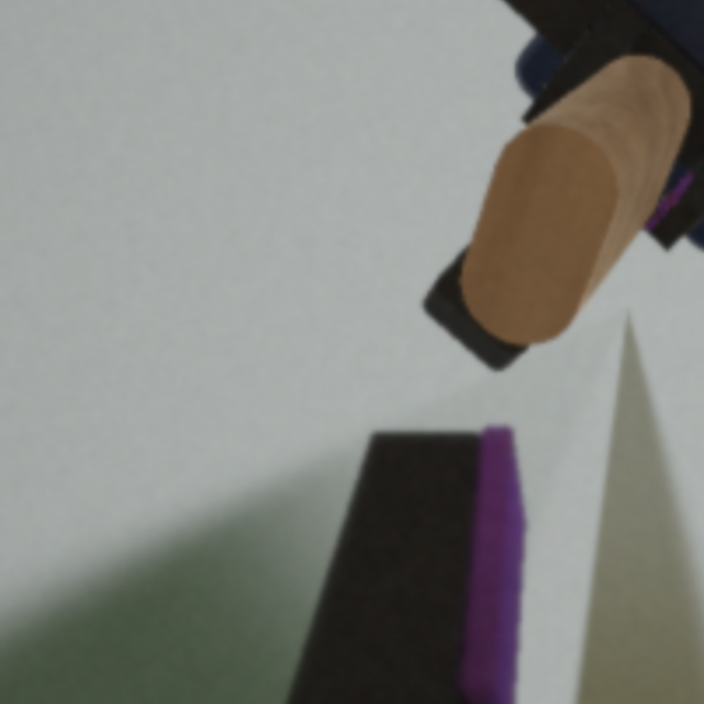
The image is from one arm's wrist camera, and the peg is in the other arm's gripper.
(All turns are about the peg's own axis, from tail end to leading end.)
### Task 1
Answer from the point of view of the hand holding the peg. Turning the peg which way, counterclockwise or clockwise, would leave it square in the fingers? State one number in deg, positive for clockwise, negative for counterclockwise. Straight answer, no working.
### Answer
-20

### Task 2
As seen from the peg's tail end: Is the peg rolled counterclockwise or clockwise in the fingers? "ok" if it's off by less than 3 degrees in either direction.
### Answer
Clockwise
